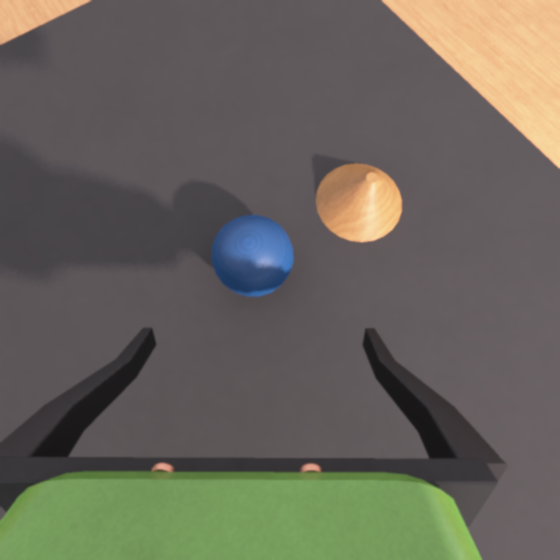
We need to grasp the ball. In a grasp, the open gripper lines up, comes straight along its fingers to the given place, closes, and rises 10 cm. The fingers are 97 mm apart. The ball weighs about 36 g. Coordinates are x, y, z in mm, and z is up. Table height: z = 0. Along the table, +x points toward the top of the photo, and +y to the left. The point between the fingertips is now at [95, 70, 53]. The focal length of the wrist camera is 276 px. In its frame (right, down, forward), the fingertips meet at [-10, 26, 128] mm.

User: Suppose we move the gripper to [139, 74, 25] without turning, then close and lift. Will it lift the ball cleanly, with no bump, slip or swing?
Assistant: Yes.

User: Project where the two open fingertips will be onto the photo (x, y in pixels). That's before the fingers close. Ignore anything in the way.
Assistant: [175, 263] and [337, 263]

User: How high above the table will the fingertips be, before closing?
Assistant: 25 mm

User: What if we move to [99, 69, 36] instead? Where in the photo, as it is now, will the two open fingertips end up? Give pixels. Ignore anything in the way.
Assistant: [171, 328] and [354, 329]

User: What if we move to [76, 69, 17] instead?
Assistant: [180, 370] and [348, 370]
